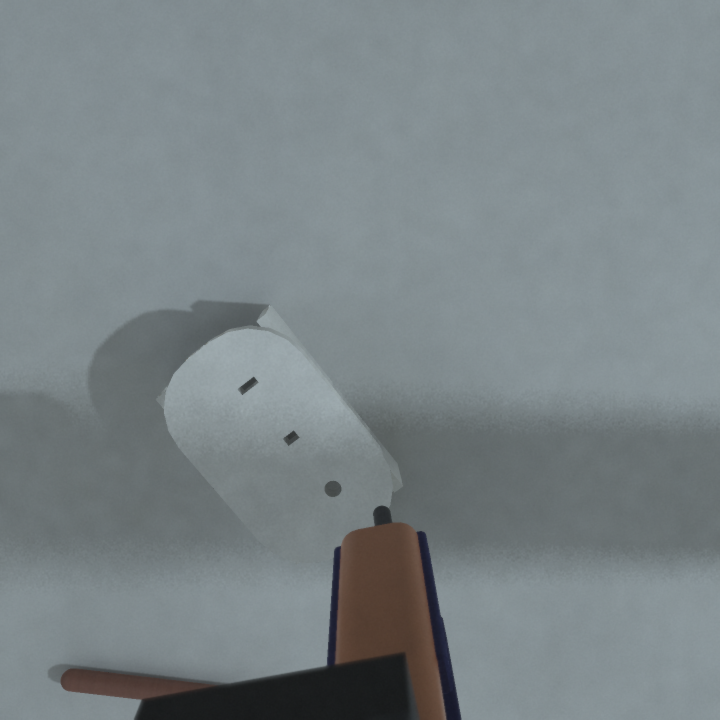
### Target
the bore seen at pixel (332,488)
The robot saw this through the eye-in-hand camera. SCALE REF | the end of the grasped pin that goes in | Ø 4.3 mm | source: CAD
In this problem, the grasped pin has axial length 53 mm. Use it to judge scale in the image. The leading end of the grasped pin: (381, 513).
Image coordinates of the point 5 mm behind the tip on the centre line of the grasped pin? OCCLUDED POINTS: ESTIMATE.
(383, 521)
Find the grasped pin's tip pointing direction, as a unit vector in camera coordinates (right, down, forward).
[-0.04, -0.21, 0.98]
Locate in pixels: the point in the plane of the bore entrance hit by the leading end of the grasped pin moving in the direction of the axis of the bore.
(376, 482)
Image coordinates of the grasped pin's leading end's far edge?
(382, 519)
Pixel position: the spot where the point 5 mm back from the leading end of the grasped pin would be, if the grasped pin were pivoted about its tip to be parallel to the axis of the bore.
(383, 521)
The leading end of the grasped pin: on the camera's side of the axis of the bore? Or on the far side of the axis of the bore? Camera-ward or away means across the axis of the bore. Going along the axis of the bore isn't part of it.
camera's side
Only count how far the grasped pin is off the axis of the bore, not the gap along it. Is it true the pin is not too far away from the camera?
Yes
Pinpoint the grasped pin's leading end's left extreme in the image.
(375, 513)
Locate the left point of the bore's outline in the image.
(324, 489)
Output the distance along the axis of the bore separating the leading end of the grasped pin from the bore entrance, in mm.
21.4 mm
